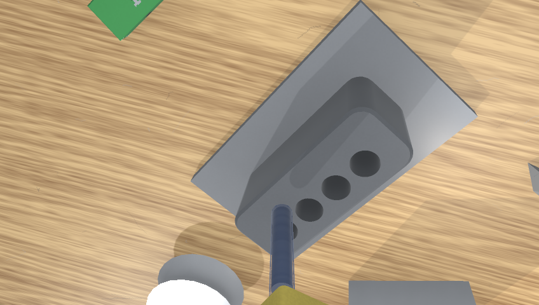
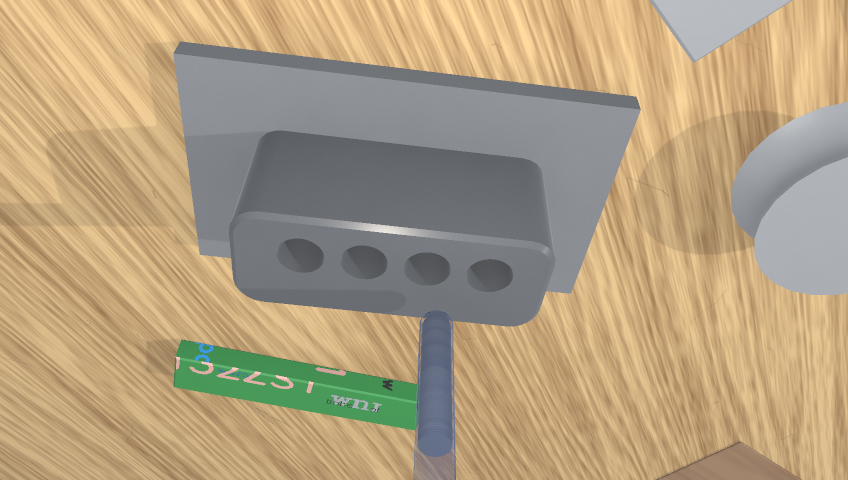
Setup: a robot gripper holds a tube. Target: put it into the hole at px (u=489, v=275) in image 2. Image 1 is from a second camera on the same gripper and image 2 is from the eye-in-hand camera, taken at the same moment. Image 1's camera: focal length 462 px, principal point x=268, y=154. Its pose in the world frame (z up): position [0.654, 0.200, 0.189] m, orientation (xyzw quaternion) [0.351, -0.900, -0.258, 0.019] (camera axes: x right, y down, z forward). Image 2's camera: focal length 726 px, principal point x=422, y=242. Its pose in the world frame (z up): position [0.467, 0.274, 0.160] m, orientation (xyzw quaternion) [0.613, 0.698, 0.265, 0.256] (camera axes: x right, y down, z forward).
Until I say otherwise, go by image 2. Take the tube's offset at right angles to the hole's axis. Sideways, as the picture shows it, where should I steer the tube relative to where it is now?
Further right

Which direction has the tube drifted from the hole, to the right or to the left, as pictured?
It has drifted to the left.

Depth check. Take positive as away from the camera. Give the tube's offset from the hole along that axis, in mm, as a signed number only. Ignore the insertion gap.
+8.1

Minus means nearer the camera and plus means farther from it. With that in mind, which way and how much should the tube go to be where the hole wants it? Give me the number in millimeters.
-8.1 mm

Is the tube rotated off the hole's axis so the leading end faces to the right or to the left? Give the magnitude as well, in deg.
Left, 1°

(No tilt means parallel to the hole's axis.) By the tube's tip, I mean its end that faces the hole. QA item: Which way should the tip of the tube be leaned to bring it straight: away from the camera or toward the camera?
The tip should be leaned 9° toward the camera.

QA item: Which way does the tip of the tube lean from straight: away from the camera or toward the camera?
The tip leans 9° away from the camera.
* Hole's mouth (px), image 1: x=284, y=230
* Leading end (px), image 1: x=281, y=211
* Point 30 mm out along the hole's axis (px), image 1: x=274, y=283
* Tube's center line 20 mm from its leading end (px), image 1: x=281, y=249
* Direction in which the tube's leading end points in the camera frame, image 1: [0.02, -0.56, 0.83]
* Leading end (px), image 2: x=436, y=322
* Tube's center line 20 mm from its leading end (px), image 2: x=435, y=382
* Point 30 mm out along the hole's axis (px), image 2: x=494, y=379
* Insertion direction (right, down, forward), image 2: [0.03, -0.69, 0.73]
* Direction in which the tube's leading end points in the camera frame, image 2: [0.02, -0.56, 0.83]
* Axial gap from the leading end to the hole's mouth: 7.4 mm
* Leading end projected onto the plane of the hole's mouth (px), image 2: x=436, y=299
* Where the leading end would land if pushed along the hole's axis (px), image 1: x=284, y=200

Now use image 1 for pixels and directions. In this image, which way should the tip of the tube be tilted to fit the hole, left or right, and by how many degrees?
Right, 8 degrees

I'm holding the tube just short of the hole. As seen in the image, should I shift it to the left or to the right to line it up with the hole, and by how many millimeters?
To the right, 2.4 mm

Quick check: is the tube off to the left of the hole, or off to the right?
It's off to the left.
